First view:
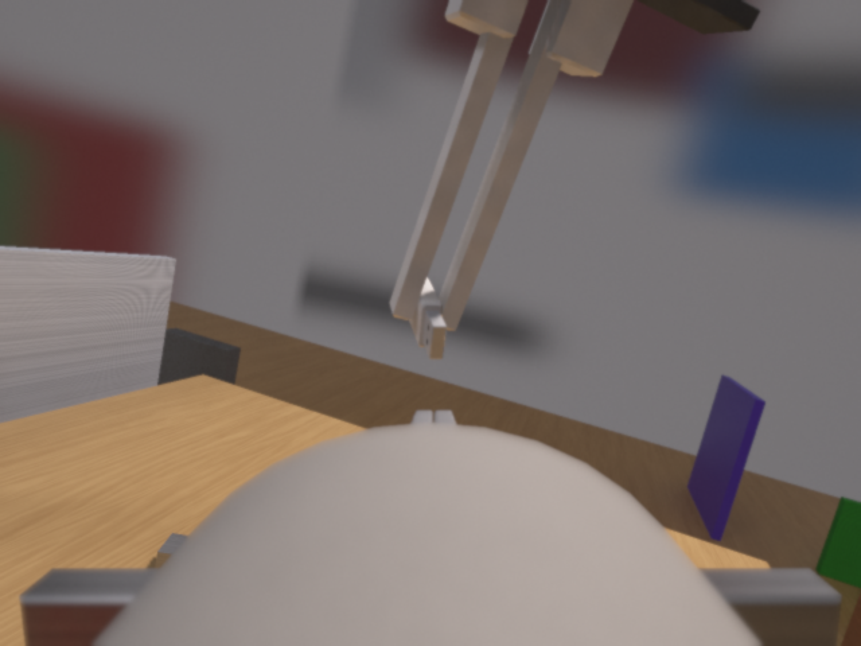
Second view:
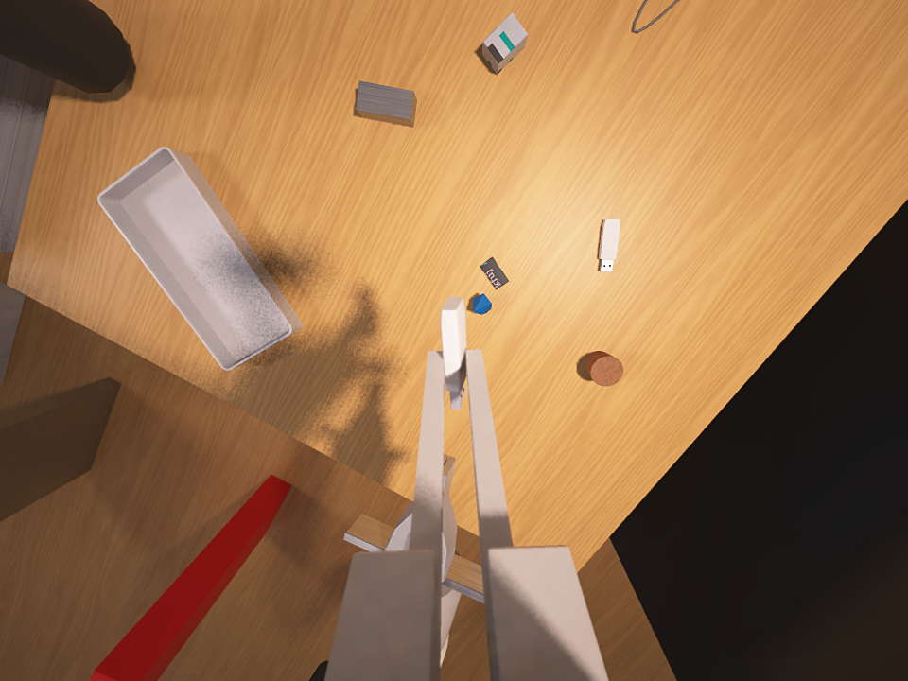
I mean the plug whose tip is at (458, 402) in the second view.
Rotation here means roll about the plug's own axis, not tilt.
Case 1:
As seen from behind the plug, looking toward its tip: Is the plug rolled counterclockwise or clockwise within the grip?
clockwise
